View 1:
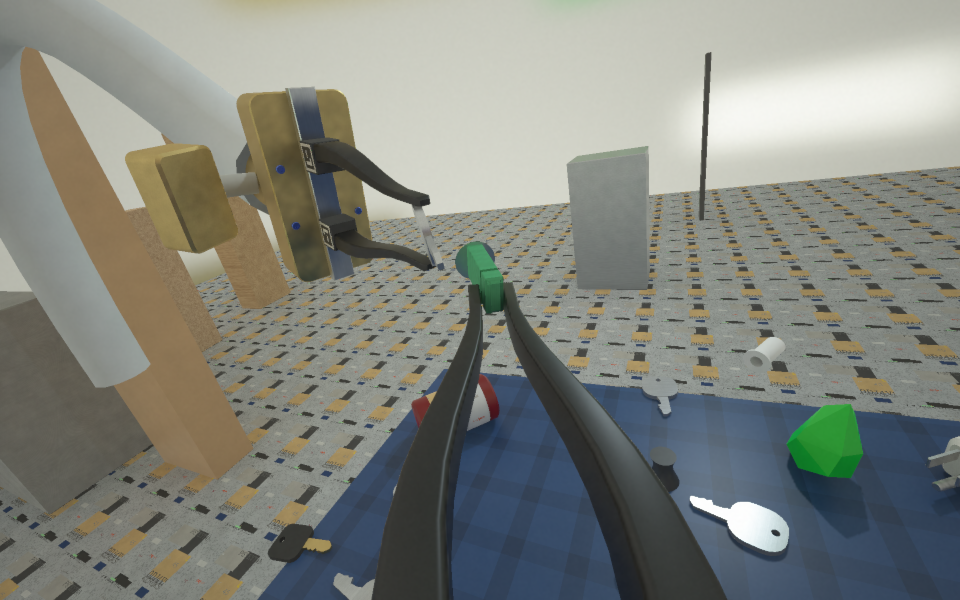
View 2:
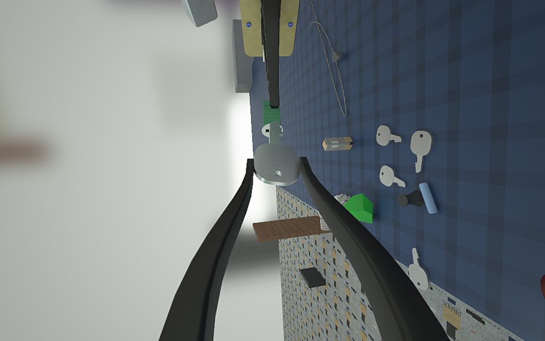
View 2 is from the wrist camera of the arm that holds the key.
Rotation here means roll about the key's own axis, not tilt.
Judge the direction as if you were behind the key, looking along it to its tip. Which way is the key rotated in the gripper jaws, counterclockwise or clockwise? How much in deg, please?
clockwise, 11 degrees
